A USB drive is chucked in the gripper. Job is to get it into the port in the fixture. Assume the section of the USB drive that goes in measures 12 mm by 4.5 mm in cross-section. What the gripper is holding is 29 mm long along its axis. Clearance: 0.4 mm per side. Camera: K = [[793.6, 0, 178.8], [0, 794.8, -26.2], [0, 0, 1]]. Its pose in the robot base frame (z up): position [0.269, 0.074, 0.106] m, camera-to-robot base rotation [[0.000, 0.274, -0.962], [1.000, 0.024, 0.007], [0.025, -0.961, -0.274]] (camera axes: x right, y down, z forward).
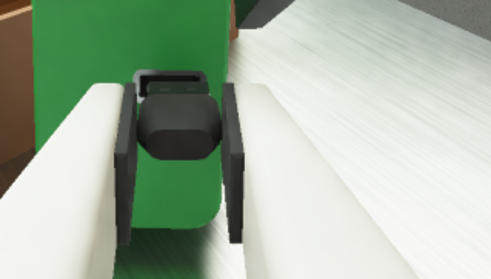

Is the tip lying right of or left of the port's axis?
right

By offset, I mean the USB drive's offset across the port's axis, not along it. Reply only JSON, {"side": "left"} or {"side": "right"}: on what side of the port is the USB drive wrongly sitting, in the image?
{"side": "right"}
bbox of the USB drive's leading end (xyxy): [148, 81, 208, 103]

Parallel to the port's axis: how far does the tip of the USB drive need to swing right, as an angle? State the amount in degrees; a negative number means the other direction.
0

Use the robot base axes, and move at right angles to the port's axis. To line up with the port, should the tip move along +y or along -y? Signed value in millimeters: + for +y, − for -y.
-2
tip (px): [178, 92]

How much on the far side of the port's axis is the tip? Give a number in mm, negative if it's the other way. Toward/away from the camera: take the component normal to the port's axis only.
0
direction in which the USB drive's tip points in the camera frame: [-0.01, -0.15, 0.99]
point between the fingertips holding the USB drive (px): [179, 121]
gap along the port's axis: 2 mm

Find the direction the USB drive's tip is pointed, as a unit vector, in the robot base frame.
[-0.99, -0.01, -0.12]
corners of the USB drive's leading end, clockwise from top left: [148, 81], [208, 81], [207, 102], [148, 103]

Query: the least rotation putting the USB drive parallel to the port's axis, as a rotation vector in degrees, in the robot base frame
[0, 7, 0]
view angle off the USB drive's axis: 17 deg
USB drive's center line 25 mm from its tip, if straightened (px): [178, 152]
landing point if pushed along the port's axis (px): [178, 88]
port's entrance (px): [169, 86]

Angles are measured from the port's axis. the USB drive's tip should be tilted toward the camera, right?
yes

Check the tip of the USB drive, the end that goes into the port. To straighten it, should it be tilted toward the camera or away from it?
Toward the camera

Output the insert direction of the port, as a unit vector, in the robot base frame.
[-1.00, 0.00, 0.00]
